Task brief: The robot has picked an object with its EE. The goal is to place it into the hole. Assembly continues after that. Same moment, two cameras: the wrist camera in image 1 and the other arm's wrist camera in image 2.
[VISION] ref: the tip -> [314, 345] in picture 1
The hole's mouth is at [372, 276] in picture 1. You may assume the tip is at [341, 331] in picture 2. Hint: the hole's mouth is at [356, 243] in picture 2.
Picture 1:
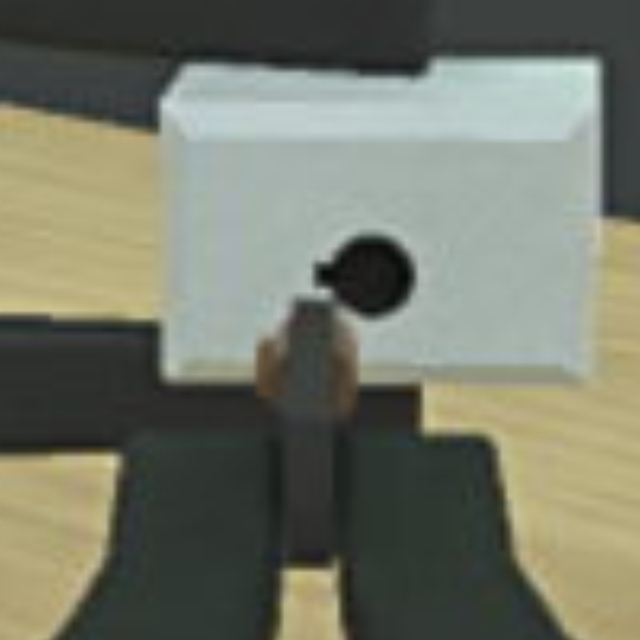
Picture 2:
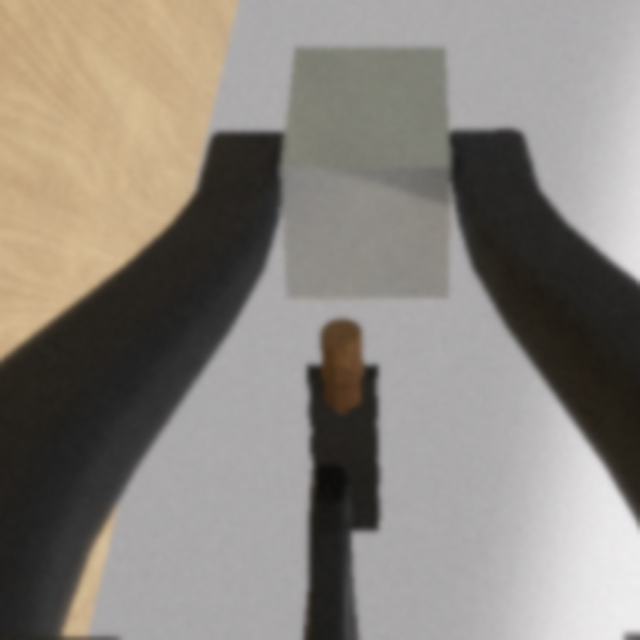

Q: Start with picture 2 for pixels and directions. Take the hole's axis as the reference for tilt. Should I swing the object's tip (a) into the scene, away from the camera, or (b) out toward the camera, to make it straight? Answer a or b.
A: a
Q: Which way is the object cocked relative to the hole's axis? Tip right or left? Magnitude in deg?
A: 0°
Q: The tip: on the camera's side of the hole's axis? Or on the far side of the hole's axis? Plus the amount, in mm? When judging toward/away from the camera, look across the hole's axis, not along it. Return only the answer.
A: Camera's side, 2.2 mm
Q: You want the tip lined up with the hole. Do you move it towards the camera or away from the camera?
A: Away
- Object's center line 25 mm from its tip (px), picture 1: [309, 476]
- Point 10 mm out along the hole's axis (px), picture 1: [357, 319]
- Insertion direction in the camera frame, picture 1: [0.10, -0.23, 0.97]
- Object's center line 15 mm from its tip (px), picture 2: [344, 439]
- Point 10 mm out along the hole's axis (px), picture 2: [357, 325]
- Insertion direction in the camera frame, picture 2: [-0.01, -0.87, -0.48]
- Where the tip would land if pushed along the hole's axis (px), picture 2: [339, 256]
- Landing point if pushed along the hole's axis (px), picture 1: [329, 305]
